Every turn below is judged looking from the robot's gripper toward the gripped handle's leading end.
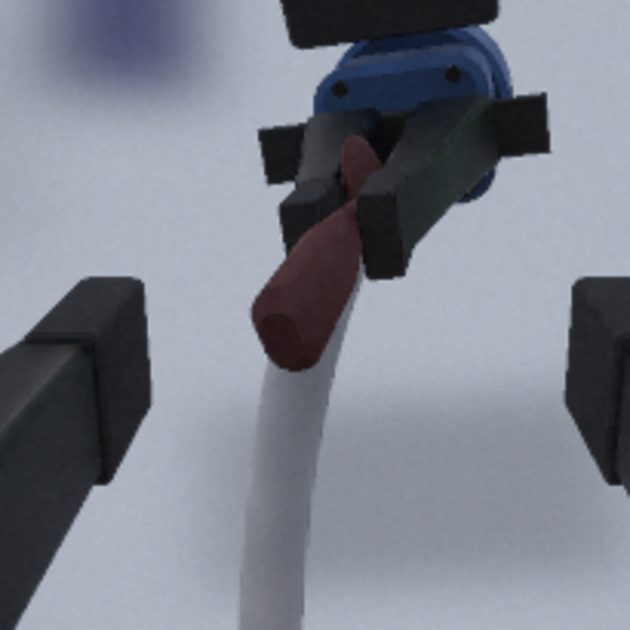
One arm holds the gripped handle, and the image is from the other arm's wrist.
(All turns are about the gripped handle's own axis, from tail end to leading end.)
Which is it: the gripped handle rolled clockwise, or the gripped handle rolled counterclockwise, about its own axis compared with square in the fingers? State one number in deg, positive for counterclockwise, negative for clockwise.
-13
